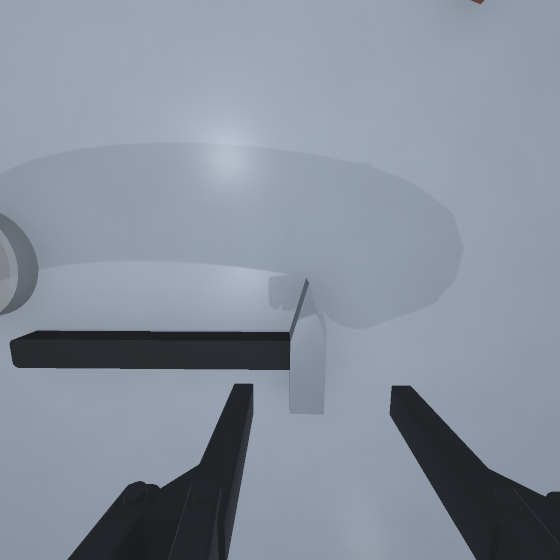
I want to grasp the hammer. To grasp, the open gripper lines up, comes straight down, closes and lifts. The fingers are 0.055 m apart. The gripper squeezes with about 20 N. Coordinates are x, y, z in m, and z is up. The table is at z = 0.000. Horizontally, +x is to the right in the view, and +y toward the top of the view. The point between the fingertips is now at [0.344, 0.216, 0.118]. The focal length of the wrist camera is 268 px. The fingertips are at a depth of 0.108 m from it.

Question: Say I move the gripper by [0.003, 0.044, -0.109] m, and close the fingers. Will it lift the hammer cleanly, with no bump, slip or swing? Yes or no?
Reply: No
